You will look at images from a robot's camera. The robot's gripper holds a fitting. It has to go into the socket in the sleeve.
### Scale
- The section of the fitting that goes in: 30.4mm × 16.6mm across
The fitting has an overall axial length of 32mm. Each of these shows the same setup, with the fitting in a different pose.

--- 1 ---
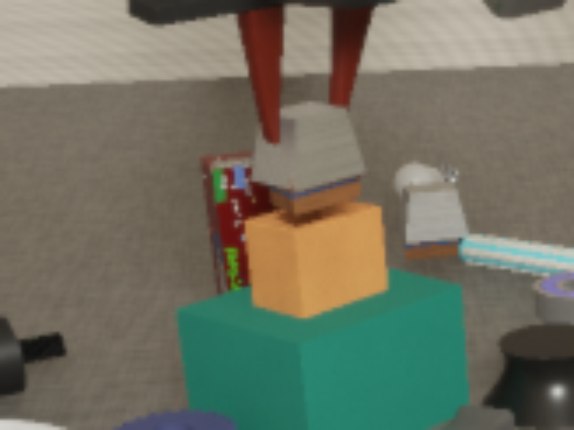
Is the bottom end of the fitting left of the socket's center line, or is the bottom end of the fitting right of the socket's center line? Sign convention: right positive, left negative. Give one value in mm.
0

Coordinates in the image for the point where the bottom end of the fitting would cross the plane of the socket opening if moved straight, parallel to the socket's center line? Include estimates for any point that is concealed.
(313, 213)

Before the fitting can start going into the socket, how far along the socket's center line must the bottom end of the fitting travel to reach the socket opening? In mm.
4 mm

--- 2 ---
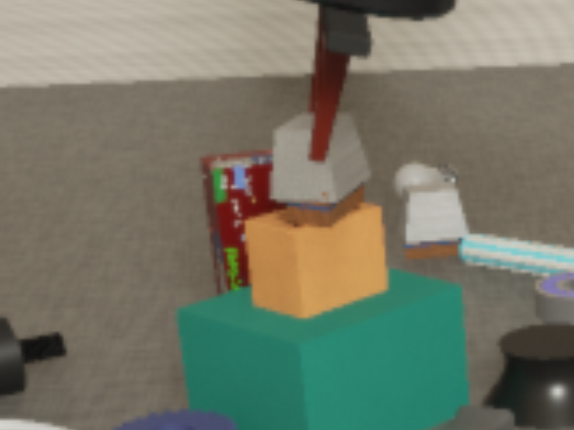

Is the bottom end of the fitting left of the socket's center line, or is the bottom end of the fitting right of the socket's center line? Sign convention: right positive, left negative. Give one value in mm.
4

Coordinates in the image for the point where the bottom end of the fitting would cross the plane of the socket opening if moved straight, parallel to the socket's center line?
(325, 215)

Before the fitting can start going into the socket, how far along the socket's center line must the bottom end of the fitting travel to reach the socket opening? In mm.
1 mm

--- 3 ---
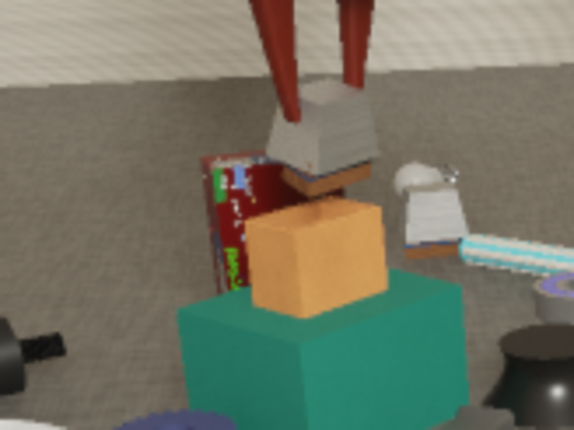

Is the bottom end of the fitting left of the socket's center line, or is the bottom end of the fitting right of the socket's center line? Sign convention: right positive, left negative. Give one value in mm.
4

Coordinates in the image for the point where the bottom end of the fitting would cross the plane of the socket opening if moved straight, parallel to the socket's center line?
(325, 209)

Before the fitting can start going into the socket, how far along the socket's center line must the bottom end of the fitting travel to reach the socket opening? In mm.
10 mm

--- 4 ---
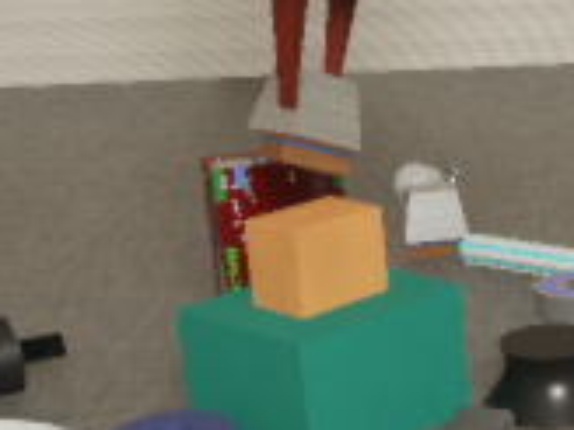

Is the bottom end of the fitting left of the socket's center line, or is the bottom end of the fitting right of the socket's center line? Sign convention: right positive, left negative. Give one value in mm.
-3

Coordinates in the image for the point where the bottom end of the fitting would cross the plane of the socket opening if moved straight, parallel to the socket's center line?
(304, 210)

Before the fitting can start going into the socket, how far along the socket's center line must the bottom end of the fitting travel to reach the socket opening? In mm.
15 mm

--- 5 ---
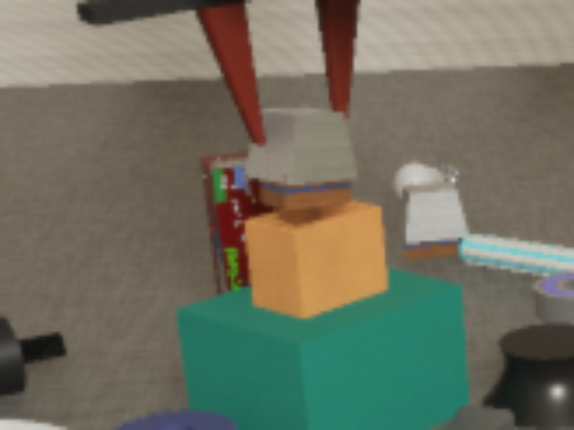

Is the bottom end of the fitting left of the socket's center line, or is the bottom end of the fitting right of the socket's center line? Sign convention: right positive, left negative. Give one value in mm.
-4

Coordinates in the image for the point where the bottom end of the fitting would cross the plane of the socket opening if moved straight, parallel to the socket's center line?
(302, 210)

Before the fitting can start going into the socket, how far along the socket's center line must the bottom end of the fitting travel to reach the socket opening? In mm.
2 mm

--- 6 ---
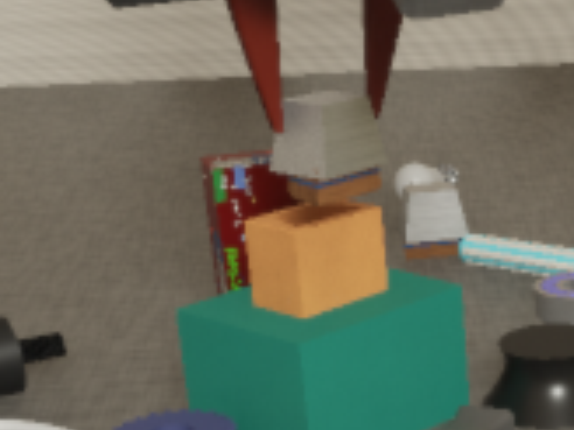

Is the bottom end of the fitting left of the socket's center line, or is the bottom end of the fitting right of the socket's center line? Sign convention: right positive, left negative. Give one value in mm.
7

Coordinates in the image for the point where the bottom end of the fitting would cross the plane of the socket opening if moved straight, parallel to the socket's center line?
(334, 229)

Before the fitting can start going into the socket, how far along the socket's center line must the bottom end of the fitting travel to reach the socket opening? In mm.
12 mm

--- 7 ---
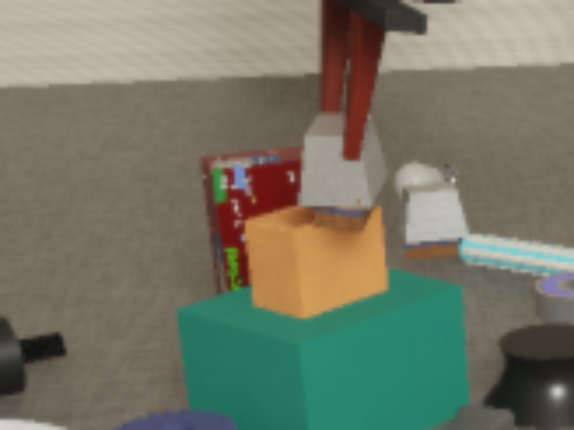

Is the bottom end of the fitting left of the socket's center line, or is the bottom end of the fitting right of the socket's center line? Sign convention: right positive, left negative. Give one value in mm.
11

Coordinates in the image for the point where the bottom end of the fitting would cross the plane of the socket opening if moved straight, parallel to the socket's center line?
(347, 221)

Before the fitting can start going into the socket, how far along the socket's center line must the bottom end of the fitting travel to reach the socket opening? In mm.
2 mm

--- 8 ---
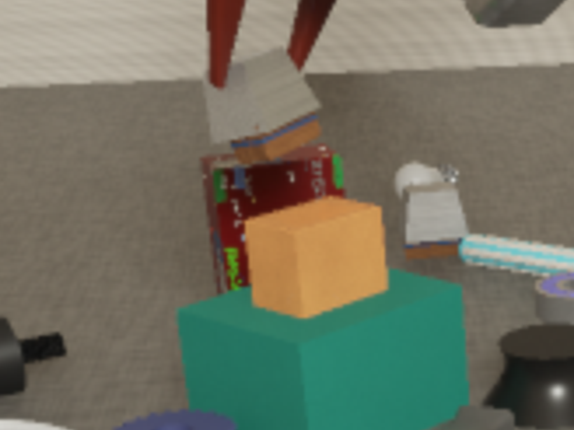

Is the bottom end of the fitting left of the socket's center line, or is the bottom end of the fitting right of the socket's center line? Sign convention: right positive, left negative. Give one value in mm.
-10

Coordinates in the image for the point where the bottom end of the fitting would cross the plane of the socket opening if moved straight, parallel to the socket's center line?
(284, 219)

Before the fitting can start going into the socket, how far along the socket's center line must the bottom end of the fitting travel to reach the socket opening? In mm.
23 mm
